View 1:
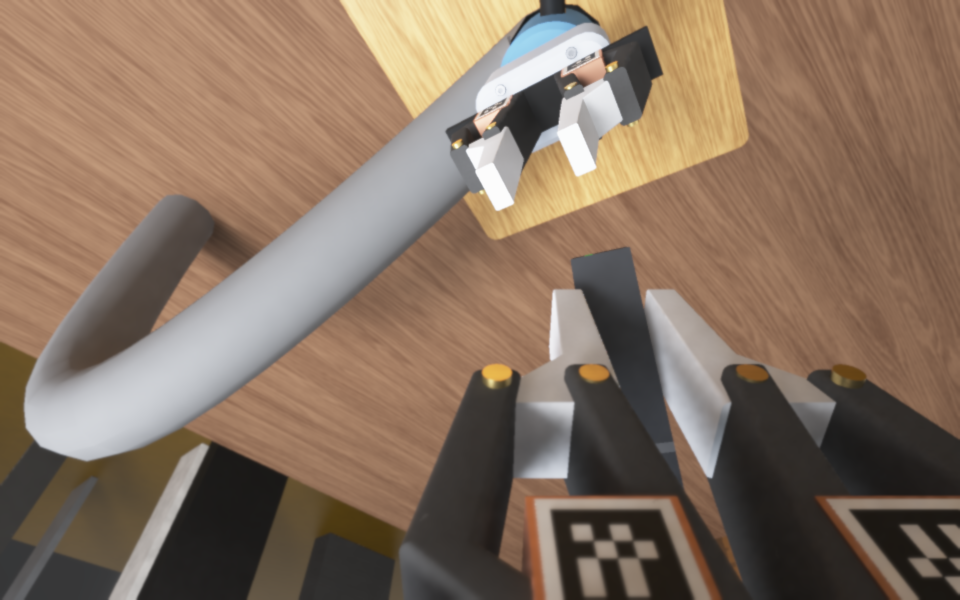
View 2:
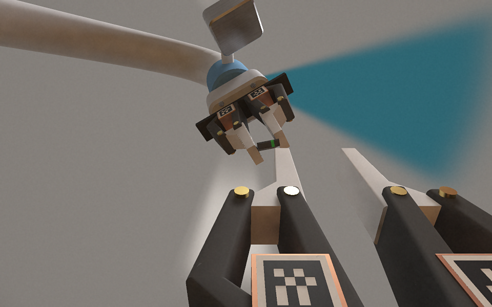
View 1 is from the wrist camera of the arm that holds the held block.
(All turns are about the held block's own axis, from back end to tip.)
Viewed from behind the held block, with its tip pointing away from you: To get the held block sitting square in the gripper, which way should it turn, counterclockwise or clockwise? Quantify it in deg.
Clockwise, 19 deg

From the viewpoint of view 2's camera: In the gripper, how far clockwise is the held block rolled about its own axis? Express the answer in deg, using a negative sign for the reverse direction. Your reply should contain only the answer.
19

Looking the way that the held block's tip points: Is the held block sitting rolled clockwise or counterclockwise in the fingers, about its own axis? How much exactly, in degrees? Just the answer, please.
Counterclockwise, 19 deg
